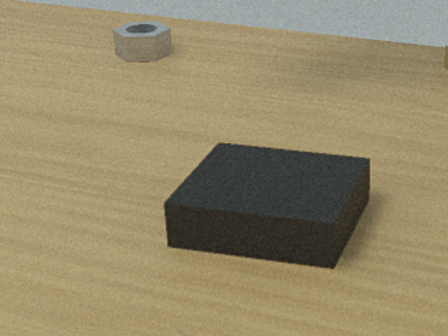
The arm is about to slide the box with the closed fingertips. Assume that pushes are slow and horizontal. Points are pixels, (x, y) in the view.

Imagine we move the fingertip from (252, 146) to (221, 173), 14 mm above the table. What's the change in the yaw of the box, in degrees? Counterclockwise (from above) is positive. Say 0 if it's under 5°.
20
